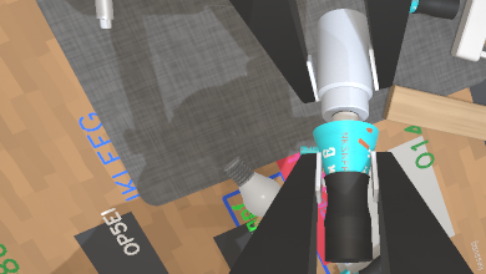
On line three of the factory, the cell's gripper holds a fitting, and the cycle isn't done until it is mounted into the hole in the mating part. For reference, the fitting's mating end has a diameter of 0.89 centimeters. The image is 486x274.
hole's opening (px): [345, 116]
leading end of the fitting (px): [345, 116]
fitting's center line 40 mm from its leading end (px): [348, 238]
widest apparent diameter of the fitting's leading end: 25 px
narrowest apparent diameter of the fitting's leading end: 10 px
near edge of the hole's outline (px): [345, 110]
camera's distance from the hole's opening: 14.6 cm
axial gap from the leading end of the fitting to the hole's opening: 2 mm
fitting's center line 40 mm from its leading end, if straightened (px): [348, 238]
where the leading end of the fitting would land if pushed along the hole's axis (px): [345, 111]

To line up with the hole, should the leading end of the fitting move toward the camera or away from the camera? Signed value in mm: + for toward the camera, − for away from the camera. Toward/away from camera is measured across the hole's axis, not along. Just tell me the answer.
-4

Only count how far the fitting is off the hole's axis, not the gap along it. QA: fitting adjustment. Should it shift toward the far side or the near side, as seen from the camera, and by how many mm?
Far side, 4 mm
